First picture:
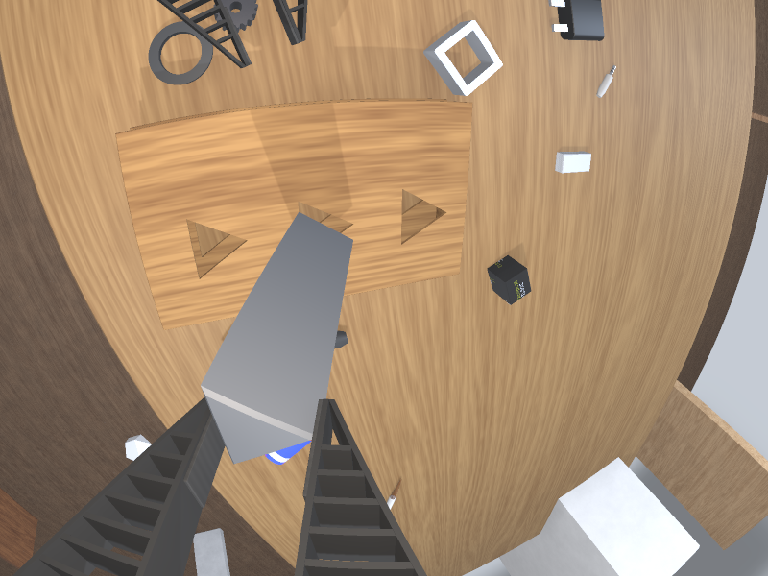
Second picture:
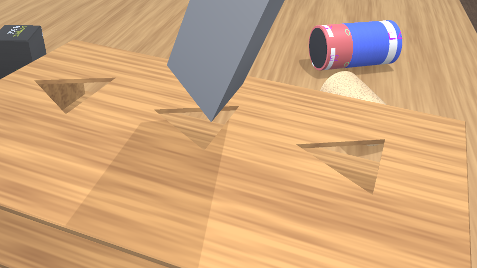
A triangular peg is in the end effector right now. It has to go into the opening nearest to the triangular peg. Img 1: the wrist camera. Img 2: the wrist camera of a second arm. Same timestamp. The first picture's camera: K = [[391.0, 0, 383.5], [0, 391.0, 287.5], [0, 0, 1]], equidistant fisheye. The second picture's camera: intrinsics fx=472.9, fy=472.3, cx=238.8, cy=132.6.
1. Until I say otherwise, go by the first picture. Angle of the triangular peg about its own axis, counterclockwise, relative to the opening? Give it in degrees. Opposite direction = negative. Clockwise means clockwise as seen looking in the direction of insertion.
0

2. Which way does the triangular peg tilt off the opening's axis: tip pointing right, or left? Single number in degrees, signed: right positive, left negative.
21

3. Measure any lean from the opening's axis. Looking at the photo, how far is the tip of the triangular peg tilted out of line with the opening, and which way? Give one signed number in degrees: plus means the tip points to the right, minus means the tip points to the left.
21°

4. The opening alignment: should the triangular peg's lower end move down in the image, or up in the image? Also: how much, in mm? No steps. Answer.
Up, 0.5 mm
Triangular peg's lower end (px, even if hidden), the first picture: (318, 239)
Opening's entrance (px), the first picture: (318, 229)
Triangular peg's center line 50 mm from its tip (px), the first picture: (300, 286)
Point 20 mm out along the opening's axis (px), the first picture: (327, 242)
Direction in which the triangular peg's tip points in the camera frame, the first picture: [0.00, -0.49, 0.87]
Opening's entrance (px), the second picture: (199, 120)
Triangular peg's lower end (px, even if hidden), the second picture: (206, 91)
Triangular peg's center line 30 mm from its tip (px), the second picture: (235, 26)
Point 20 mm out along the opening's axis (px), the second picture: (199, 75)
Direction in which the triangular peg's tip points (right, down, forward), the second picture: [-0.37, 0.69, 0.62]
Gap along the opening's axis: 13.3 mm
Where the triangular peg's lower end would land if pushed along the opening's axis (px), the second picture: (206, 121)
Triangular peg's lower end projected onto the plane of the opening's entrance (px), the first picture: (313, 230)

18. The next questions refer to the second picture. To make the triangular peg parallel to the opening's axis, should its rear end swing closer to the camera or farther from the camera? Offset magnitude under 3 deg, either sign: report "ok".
Farther

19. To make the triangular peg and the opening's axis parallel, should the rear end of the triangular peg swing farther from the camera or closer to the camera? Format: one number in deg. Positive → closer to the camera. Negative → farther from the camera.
-10
